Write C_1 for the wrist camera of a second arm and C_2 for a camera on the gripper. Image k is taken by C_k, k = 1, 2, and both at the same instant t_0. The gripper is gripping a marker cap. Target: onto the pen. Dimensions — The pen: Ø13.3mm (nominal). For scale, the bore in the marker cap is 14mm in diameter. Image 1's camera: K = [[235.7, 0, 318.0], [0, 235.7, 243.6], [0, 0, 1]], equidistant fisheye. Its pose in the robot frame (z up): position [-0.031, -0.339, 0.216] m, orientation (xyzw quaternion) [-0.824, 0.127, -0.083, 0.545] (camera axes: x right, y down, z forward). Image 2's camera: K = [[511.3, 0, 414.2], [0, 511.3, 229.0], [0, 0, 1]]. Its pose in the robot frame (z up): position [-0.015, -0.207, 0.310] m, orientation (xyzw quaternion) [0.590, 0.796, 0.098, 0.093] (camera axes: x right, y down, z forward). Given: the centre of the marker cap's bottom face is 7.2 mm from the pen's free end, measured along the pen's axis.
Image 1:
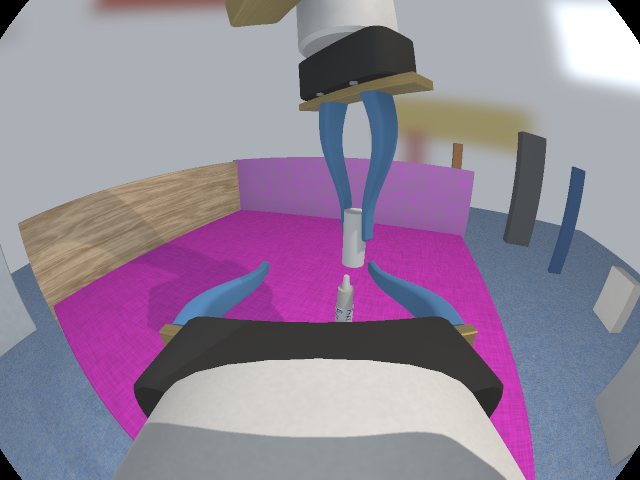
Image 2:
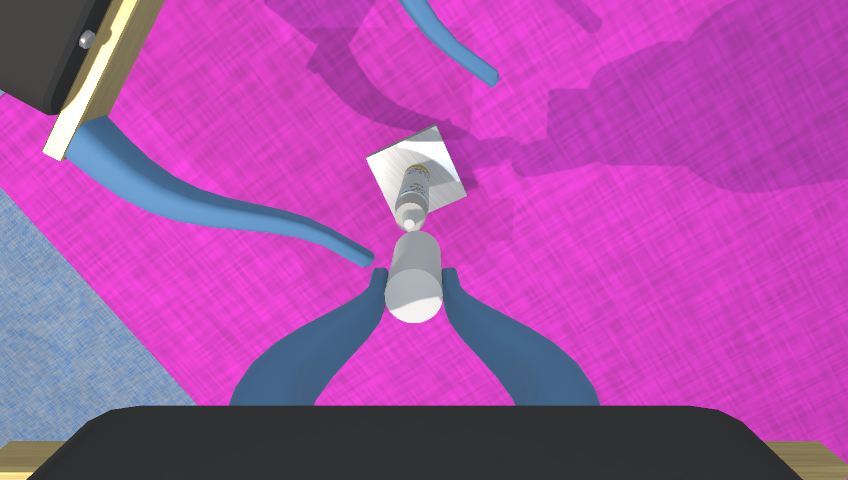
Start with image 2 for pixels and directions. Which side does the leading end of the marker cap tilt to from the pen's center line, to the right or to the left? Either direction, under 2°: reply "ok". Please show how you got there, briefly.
Leading end at (417, 252)
30 mm back along its center line: (414, 282)
If it were straight, that would be at (414, 282)
The difference has a component of 0.0 px to the right
At about 3.24 px/mm, that's 0.0 / 3.24 = 0.0 mm
Its rear end leans asin(0.0 / 30) = 0° that way
Final answer: ok

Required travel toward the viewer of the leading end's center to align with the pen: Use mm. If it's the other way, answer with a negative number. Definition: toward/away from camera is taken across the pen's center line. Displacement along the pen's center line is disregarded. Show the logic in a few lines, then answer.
Image 2: leading end at (417, 252), pen at (409, 224)
Image 1: leading end at (352, 262), pen at (346, 275)
Let g be the gap along the axis, d the offset away from image 2's camera, and s the offset to the right in image 2
s ≈ 4.2 mm
In image 2 it looks 9.6 mm out along the axis: 0.26 g + 0.96 d - 0.04 s = 9.6
In image 1 it looks 10.3 mm out along the axis: 0.86 g + 0.29 d + 0.42 s = 10.3
Solving: g = 7.1 mm, d = 8.2 mm
Final answer: 8.2
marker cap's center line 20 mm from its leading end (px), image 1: (354, 238)
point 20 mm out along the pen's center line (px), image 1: (348, 251)
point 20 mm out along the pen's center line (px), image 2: (406, 239)
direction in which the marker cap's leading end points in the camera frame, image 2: [0.03, -0.27, 0.96]
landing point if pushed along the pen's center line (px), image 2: (417, 246)
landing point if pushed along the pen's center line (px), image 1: (352, 270)

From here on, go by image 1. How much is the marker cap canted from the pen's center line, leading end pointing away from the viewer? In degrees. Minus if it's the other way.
0
